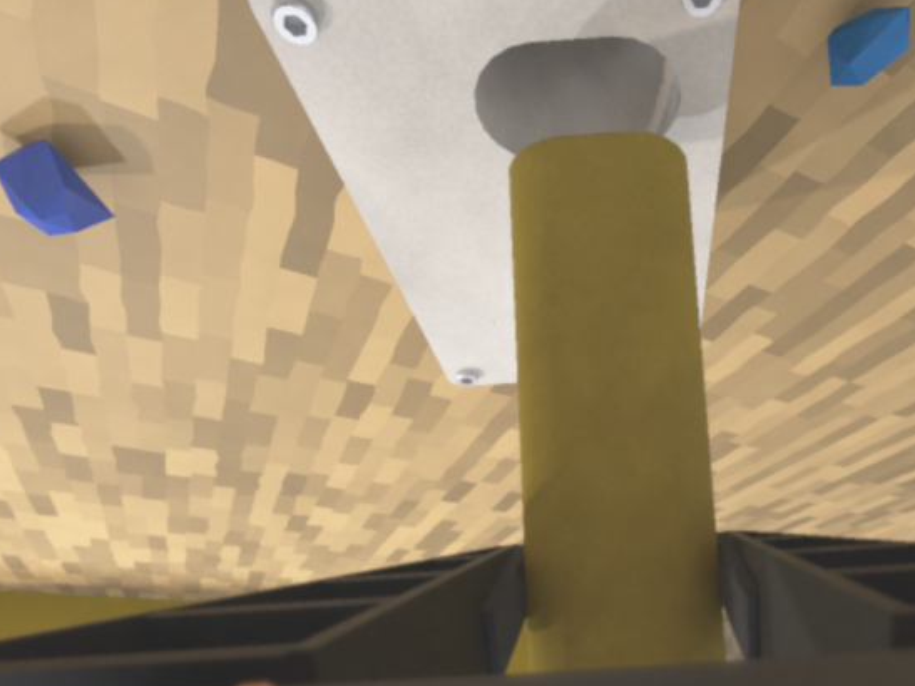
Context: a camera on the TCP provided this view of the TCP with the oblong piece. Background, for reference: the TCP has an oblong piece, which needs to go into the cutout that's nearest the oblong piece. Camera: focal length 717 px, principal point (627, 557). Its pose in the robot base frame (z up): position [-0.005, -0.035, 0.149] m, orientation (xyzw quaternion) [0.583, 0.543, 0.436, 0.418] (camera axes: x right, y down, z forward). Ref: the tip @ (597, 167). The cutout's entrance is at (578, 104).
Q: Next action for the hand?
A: Swing the oblong piece's tail end 7.7° toward the viewer, pivoting on its tip. Shift the oblong piece 2.7 mm to the left and 3.4 mm toward the viewer. Then push it straight in.
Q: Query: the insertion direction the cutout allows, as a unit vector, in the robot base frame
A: [0.00, 0.00, -1.00]
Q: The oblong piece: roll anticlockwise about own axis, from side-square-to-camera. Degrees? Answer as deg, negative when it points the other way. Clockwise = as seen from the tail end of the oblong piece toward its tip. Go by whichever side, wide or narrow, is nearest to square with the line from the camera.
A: 1.2
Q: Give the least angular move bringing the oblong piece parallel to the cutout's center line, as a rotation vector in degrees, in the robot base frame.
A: [0, -8, 0]
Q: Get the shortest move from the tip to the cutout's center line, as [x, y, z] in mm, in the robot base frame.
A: [-3.5, -2.5, 0.0]
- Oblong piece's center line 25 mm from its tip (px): (606, 314)
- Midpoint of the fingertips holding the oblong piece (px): (622, 564)
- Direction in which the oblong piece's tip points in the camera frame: [-0.06, -0.99, 0.14]
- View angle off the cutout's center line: 42.0°
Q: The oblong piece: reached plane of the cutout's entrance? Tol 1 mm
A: No
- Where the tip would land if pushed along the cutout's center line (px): (595, 122)
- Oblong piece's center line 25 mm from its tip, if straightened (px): (605, 302)
